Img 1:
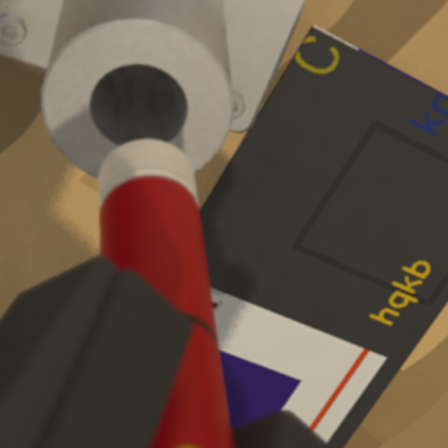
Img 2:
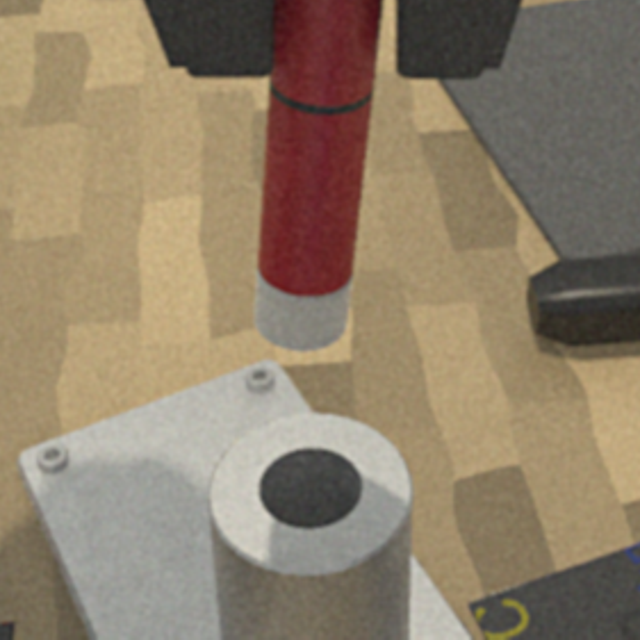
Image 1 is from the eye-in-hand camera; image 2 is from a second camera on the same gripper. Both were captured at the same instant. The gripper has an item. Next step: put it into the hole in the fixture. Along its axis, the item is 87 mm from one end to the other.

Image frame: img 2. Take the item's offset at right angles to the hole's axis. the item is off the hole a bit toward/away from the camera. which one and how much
away, 2.7 mm
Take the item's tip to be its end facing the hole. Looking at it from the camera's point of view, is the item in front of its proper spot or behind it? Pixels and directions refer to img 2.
behind
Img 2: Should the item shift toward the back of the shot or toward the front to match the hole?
Toward the front
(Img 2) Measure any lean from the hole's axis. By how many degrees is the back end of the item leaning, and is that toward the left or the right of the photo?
5°, toward the right.
